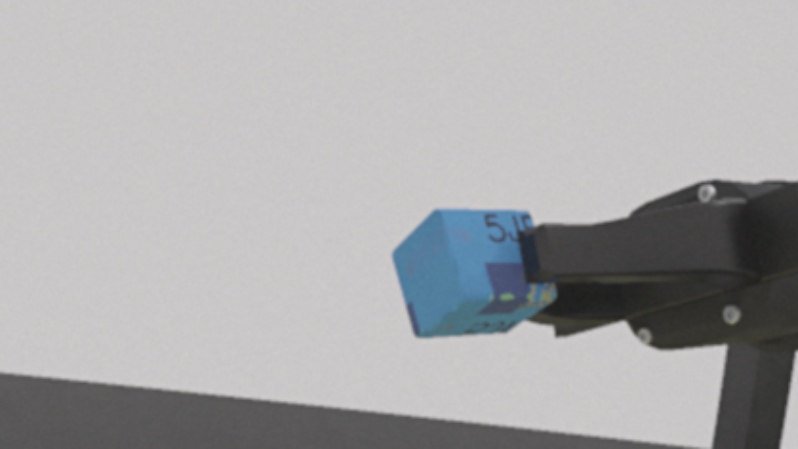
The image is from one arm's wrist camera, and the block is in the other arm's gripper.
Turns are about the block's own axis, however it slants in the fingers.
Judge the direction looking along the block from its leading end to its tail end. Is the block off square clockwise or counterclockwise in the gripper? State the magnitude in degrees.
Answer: 12 degrees counterclockwise
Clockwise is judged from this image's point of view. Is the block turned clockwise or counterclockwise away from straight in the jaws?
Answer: Counterclockwise
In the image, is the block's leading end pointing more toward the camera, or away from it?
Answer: Toward
